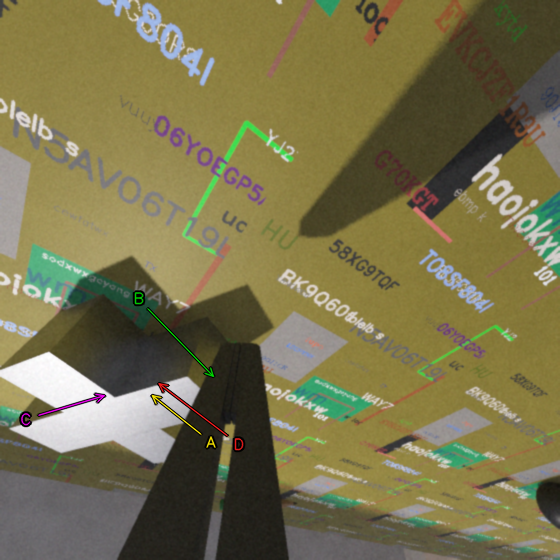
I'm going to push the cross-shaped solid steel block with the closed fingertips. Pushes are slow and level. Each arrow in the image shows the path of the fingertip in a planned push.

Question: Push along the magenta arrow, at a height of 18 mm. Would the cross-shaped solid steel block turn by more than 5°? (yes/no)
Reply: no
